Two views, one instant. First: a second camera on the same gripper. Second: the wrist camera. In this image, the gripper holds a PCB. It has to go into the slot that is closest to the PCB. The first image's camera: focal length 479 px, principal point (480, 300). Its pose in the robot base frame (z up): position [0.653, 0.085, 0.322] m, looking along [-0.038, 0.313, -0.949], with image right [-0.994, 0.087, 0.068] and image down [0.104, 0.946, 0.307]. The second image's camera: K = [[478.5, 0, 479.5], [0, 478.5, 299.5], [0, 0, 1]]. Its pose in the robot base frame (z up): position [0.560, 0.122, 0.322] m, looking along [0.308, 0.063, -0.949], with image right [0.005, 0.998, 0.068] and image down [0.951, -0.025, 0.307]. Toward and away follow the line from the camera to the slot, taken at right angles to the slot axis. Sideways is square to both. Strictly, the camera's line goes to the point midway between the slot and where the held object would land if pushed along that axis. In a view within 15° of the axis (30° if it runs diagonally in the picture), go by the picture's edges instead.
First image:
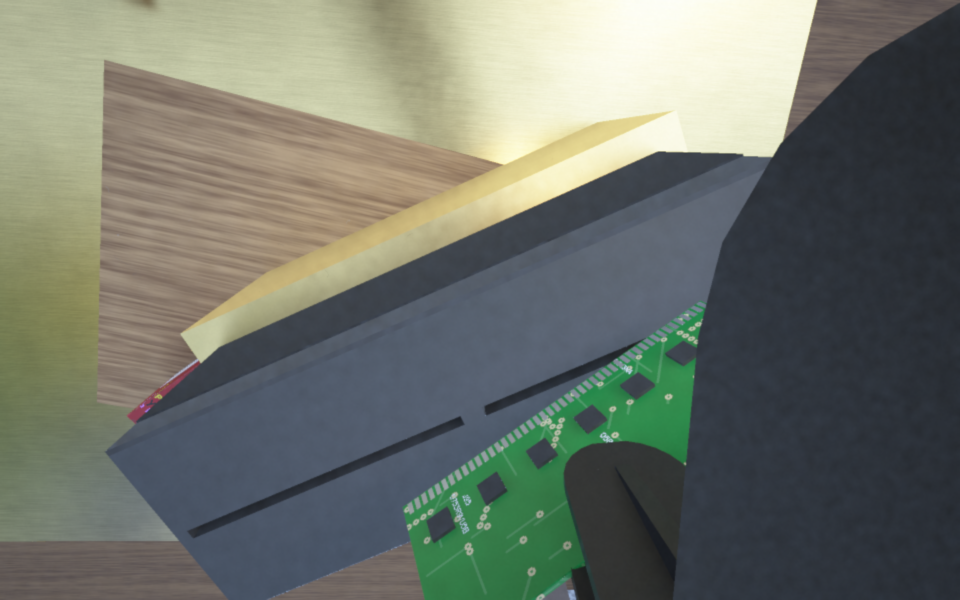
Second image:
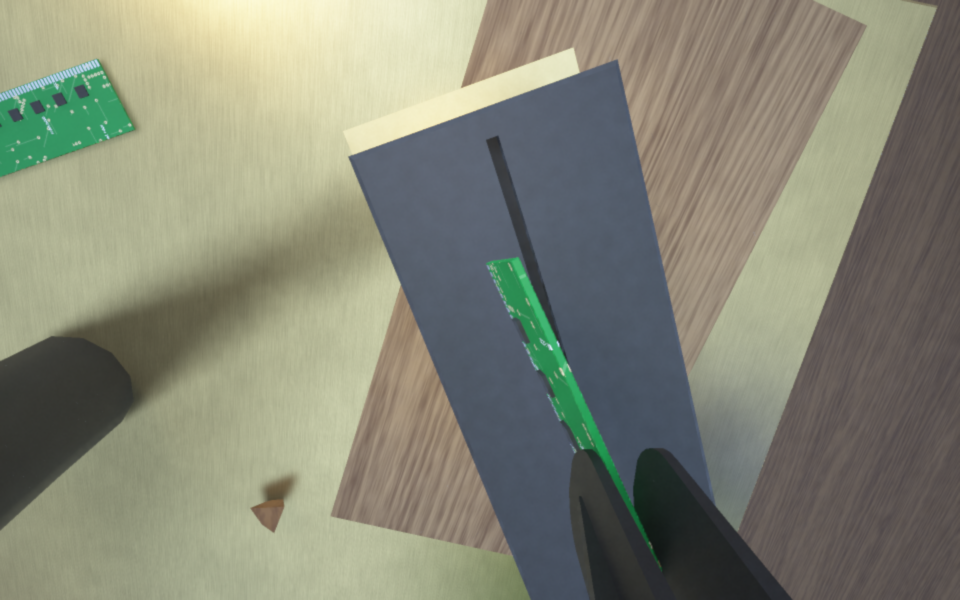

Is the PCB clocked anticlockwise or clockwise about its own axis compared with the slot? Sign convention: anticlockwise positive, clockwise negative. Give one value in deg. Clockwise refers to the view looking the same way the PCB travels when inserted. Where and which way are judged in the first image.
5
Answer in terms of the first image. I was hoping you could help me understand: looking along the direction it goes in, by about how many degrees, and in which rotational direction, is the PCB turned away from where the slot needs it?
5° counterclockwise
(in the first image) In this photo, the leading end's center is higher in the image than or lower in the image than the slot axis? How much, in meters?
0.0045 m lower
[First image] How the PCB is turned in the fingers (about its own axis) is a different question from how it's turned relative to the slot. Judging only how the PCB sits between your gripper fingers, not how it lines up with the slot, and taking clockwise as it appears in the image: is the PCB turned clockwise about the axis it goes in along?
No
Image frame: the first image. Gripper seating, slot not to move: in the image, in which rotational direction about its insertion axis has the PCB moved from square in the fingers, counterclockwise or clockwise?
Counterclockwise
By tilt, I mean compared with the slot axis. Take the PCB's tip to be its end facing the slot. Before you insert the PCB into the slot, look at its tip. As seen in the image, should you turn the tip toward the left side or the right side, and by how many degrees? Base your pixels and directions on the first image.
The right side, 14 degrees
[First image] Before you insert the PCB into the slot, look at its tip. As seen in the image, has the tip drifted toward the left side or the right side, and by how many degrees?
The left side, 14 degrees
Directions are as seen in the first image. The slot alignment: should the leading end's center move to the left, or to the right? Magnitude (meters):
0.0264 m right
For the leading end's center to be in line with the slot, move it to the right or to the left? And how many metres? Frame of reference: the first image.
0.0264 m right
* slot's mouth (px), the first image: (629, 350)
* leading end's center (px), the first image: (558, 401)
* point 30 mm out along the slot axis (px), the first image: (674, 400)
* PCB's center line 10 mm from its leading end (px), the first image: (577, 421)
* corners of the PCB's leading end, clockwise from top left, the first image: (410, 500), (692, 305), (694, 309), (413, 504)
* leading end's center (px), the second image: (564, 424)
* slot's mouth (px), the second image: (544, 304)
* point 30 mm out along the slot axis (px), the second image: (569, 345)
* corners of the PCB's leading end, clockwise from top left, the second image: (489, 272), (495, 269), (633, 565), (628, 568)
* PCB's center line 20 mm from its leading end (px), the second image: (587, 452)
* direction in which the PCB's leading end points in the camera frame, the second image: [-0.09, -0.07, 0.99]
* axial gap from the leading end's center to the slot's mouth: 0.0209 m
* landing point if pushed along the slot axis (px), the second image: (548, 386)
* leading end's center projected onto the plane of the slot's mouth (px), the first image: (542, 366)
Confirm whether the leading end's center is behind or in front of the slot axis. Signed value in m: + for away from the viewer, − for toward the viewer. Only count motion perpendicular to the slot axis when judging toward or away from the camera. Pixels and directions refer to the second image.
0.0249
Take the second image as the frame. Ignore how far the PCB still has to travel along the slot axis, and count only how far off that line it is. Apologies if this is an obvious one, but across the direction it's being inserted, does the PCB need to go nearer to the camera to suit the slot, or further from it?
nearer
